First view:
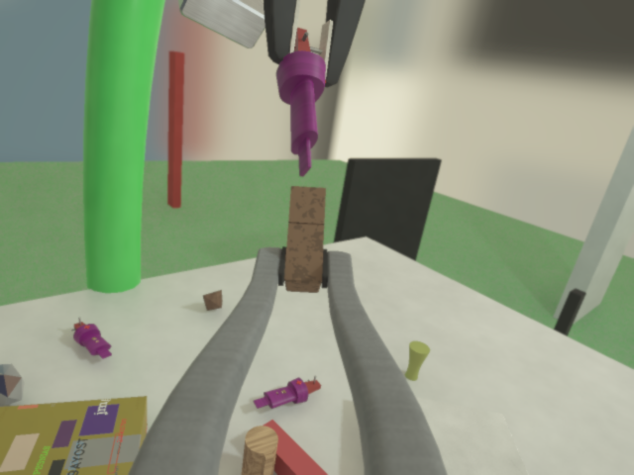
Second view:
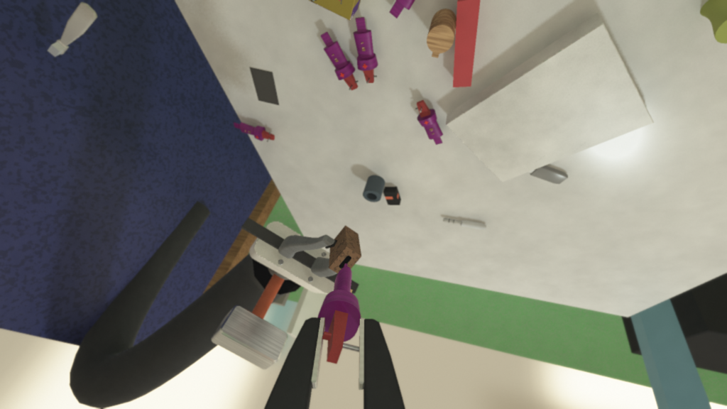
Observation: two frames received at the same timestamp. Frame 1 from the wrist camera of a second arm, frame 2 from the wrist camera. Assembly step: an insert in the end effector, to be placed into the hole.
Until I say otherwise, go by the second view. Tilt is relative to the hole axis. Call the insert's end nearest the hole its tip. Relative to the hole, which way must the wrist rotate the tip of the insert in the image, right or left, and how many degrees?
Left, 4 degrees
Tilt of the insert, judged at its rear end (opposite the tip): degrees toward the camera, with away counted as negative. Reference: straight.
3°
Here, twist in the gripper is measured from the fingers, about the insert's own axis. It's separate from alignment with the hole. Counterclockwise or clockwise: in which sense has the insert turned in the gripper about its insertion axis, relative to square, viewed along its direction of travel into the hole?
Clockwise
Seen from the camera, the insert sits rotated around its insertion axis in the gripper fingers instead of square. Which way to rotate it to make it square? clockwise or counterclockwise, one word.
counterclockwise
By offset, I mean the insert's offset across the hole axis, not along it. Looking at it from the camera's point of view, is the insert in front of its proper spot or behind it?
front
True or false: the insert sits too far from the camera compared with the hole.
False
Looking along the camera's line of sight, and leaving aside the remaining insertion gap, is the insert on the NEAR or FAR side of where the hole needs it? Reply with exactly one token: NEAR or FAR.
NEAR
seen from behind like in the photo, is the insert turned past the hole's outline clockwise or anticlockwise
anticlockwise
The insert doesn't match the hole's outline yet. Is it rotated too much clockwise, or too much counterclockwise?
It's rotated too much counterclockwise.
